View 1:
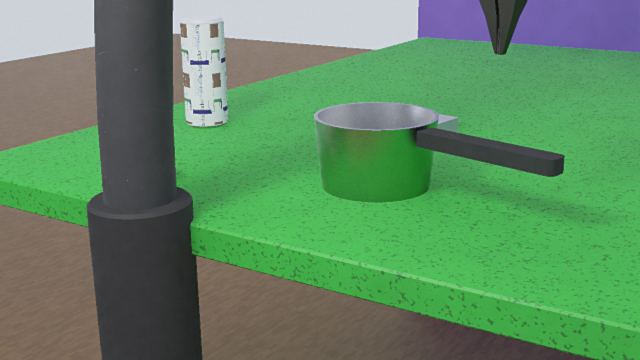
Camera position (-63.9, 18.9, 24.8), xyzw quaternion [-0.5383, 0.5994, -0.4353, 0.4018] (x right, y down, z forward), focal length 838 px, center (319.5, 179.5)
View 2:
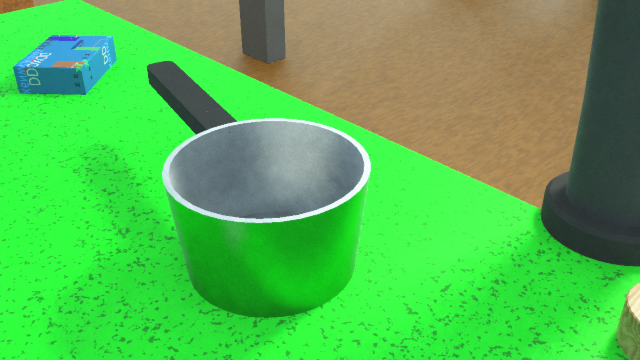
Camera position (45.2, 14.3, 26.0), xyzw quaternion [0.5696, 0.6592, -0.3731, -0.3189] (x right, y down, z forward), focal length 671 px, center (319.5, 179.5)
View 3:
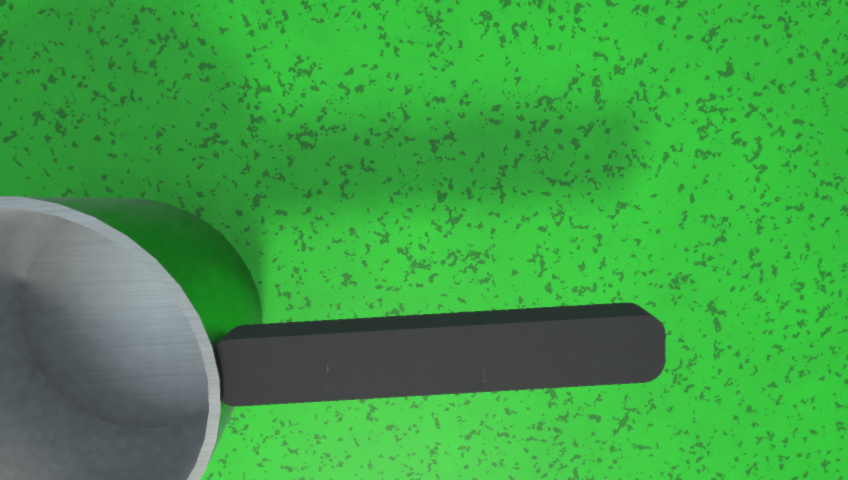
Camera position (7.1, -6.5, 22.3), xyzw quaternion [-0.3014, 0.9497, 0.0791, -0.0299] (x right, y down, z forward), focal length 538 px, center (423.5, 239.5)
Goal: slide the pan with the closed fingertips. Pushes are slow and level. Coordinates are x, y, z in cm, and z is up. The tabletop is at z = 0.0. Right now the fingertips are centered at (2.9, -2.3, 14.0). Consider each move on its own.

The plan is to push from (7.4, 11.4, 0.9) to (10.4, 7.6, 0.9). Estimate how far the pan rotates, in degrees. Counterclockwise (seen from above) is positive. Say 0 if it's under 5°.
0

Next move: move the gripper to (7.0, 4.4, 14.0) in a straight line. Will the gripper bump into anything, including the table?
No.

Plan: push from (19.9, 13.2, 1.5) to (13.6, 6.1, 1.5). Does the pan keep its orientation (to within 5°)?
No

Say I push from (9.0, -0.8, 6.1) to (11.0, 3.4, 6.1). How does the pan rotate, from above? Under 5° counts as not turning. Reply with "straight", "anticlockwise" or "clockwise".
straight

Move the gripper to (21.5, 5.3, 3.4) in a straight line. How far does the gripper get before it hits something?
About 16.9 cm

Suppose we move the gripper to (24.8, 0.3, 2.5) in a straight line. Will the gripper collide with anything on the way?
No.
